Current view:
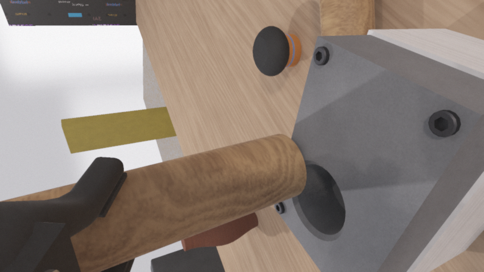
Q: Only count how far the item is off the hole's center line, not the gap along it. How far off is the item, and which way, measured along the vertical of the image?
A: 18.5 mm toward the top
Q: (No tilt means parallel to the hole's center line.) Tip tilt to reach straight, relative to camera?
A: 3° toward the camera.
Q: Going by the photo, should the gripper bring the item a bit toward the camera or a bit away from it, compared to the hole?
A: A bit toward the camera, 11.8 mm.
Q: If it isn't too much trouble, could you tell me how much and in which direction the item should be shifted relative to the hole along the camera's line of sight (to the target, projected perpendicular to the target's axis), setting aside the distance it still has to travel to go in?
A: 11.8 mm toward the camera
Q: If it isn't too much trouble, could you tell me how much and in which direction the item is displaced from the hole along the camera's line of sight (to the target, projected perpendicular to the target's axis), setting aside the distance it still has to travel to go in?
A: 11.8 mm away from the camera
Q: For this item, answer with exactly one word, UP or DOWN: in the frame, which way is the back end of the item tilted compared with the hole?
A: DOWN
